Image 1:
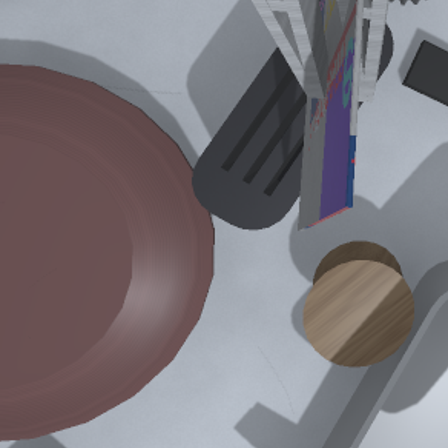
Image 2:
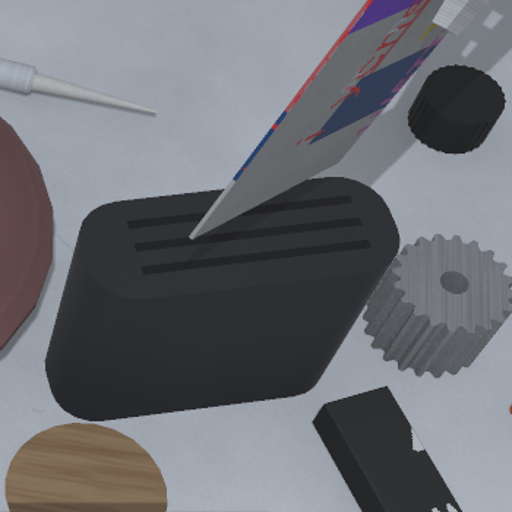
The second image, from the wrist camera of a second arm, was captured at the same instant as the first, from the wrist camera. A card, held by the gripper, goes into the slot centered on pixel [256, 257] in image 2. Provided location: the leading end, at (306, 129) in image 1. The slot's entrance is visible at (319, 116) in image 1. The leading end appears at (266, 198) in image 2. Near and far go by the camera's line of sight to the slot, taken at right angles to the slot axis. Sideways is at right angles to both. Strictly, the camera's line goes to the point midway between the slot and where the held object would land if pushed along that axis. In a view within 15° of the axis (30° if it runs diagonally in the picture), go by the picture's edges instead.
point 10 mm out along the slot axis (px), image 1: (318, 117)
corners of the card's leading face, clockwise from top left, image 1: (311, 38), (314, 38), (301, 225), (297, 225)
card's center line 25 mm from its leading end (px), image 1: (315, 108)
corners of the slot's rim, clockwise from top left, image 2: (141, 266), (368, 239), (371, 247), (143, 274)
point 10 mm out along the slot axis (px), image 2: (270, 228)
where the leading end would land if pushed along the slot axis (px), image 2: (239, 258)
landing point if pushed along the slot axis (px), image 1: (311, 127)
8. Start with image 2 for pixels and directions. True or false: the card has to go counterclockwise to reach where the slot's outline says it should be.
False.
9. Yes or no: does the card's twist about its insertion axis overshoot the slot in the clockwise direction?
No
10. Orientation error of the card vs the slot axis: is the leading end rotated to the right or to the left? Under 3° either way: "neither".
left
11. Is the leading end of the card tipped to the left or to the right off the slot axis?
left
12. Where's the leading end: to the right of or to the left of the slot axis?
left
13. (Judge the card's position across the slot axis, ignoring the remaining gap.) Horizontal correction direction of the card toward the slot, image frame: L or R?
R
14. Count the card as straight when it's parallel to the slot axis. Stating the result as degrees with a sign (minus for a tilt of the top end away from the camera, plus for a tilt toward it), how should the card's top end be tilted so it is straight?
+9°
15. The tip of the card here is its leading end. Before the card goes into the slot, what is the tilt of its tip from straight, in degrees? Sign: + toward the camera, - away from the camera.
+9°
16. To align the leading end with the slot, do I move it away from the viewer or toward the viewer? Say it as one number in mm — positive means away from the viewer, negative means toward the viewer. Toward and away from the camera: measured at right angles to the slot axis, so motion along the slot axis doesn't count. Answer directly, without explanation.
+2.1
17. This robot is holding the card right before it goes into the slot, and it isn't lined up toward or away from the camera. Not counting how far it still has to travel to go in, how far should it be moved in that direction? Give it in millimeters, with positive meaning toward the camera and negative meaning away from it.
-2.1 mm
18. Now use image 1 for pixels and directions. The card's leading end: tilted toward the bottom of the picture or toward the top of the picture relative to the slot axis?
down
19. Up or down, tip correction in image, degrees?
Up 13°
